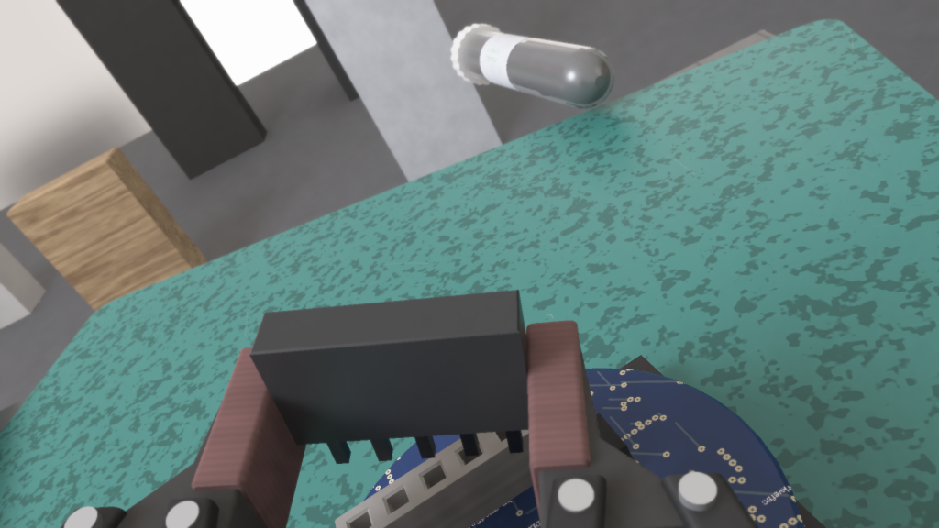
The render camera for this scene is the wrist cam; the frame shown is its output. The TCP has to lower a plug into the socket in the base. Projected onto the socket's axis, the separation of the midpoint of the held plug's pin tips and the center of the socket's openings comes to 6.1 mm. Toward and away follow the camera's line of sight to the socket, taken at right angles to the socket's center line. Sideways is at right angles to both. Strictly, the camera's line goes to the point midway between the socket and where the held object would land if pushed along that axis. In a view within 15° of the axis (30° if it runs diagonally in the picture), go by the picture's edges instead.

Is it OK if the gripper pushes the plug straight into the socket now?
Not yet. Tilt the plug's tail end 10° to the left and 14° away from the viewer, pivoting on its bottom. Twist it 26° anticlockwise, as seen from its tail end. Move the plug 2 mm to the left and 1 mm away from the viewer. Then slide it straight in.
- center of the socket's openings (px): [433, 475]
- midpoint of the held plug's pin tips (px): [428, 452]
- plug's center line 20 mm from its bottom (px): [405, 381]
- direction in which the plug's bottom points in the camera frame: [0.16, 0.75, 0.64]
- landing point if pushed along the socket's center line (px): [443, 473]
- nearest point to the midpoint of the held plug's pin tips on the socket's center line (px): [418, 454]
